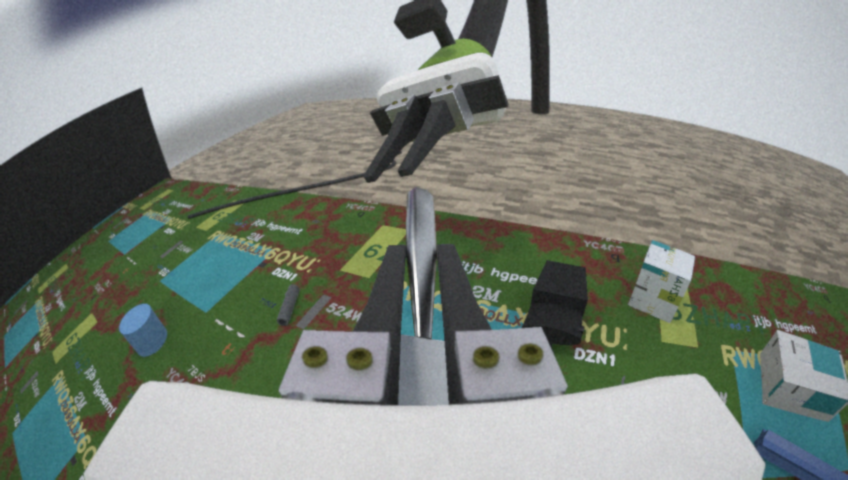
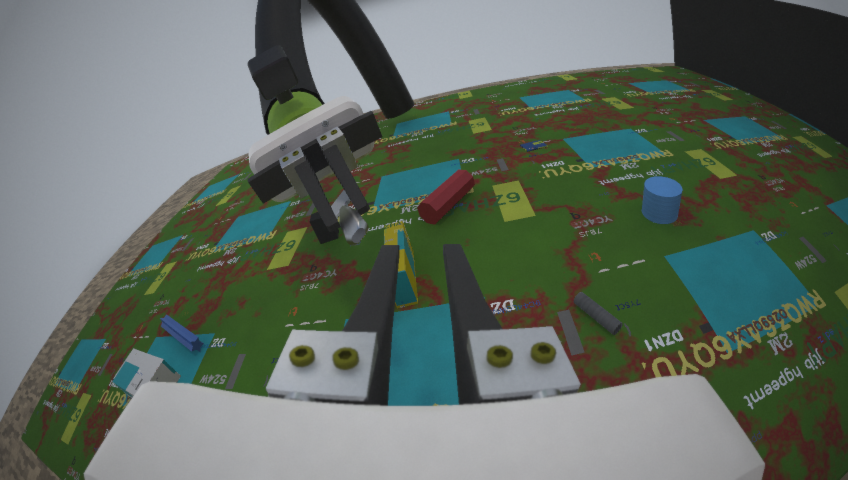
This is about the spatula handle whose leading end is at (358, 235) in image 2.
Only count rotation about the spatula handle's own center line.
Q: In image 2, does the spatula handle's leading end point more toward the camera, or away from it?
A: toward
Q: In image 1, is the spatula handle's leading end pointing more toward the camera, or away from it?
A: away
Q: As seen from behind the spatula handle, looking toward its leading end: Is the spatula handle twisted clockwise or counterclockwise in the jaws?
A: clockwise
